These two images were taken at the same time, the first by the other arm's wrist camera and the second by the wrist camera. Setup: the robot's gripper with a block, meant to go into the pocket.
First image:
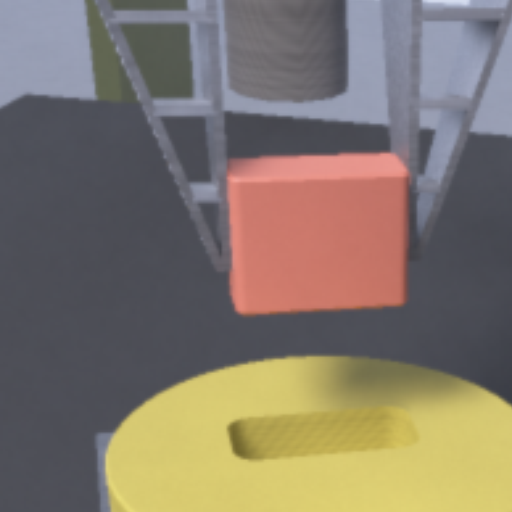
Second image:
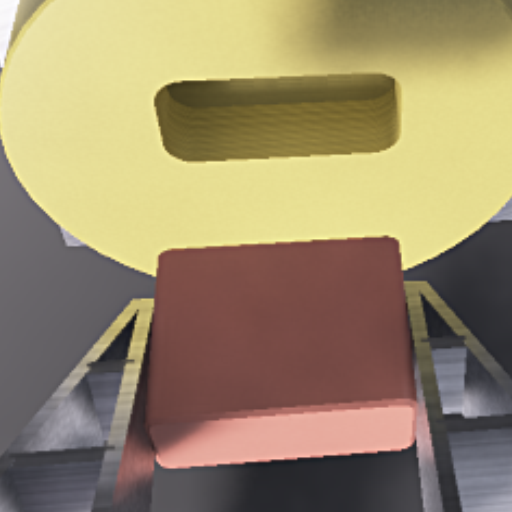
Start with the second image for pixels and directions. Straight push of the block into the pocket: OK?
Yes. It's lined up and straight, so slide it straight in.
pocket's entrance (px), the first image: (323, 432)
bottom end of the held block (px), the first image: (319, 298)
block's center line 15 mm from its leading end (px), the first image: (317, 217)
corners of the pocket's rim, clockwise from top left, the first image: (224, 419), (404, 404), (424, 445), (235, 462)
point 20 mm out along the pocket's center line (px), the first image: (321, 336)
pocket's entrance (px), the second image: (281, 118)
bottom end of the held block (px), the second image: (282, 267)
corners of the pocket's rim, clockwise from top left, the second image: (149, 82), (403, 71), (400, 151), (167, 163)
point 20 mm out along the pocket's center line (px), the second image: (283, 225)
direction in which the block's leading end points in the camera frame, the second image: [-0.10, -0.75, 0.66]
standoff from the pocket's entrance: 27 mm
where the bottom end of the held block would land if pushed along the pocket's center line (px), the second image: (279, 117)
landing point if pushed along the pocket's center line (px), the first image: (321, 431)
